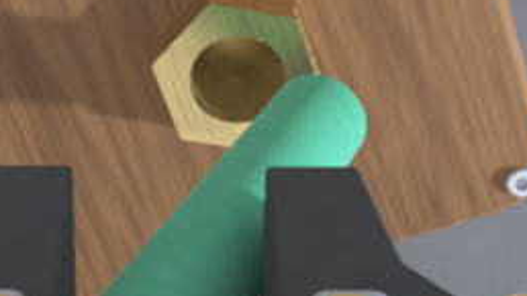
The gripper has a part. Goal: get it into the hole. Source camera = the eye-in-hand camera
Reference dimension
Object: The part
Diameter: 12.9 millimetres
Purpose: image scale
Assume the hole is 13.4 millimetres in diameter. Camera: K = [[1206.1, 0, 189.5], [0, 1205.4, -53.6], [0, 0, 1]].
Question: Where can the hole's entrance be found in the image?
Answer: [237, 80]
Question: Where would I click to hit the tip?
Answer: [319, 118]
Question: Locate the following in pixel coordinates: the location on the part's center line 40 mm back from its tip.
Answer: [201, 273]
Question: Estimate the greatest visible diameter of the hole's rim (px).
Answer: 97 px
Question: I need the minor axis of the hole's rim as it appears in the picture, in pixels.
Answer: 87 px
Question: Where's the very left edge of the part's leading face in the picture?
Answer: [274, 118]
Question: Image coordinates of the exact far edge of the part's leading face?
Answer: [324, 162]
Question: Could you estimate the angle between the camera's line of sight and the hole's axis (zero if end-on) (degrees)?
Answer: 27 deg
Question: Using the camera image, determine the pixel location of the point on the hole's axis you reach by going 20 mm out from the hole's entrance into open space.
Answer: [245, 153]
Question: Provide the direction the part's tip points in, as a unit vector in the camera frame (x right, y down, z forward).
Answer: [0.40, -0.29, 0.87]
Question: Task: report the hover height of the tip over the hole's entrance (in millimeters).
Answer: 6 mm
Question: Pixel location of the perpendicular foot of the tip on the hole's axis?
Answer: [240, 100]
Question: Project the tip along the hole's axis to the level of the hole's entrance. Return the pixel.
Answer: [314, 97]
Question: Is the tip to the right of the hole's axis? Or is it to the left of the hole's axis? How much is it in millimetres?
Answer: right, 10 mm
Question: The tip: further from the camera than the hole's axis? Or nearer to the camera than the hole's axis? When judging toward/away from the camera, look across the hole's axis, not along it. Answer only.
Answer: further
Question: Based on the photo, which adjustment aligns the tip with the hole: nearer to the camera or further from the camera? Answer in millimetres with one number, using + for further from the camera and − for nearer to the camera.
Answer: -5
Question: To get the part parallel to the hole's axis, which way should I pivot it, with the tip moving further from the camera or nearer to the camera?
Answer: nearer
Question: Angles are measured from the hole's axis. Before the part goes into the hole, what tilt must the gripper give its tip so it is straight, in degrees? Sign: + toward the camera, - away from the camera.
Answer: +7°
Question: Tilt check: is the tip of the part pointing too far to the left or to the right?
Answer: right
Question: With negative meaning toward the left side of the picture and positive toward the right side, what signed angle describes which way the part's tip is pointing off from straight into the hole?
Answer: +24°
